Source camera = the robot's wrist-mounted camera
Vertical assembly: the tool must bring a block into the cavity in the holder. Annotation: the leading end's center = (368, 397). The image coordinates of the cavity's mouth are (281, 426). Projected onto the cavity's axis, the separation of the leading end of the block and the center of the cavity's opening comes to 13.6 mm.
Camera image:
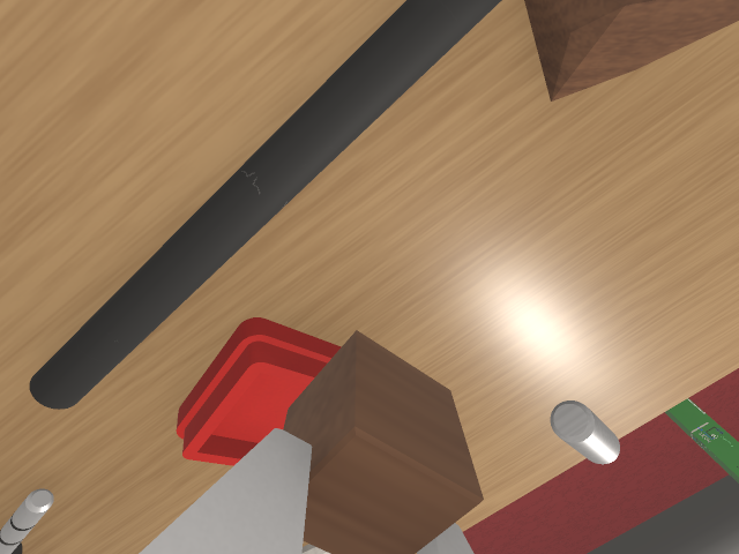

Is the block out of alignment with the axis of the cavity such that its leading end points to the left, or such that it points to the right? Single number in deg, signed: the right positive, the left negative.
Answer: +14
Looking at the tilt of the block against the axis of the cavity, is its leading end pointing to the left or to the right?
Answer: Right
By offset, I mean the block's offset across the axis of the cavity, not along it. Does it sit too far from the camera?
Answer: No.
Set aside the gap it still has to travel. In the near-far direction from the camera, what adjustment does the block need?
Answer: Move it farther from the camera.
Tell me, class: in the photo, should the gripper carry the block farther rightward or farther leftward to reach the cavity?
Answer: It should carry it farther leftward.
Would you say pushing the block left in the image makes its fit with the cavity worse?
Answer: No
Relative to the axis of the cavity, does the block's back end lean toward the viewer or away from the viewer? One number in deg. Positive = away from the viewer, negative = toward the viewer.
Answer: -13
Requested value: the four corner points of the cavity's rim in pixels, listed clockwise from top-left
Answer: (260, 372), (361, 401), (298, 467), (197, 452)
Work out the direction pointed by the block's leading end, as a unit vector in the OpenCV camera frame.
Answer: [0.00, -0.41, 0.91]
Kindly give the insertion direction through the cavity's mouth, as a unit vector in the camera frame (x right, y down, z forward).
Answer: [-0.27, -0.56, 0.79]
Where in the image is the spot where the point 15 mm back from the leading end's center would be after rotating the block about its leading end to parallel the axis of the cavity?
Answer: (391, 461)
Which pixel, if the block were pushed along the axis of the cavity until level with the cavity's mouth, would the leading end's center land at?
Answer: (352, 352)
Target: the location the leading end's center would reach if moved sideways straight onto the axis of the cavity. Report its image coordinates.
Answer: (288, 475)
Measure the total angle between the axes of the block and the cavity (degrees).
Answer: 19
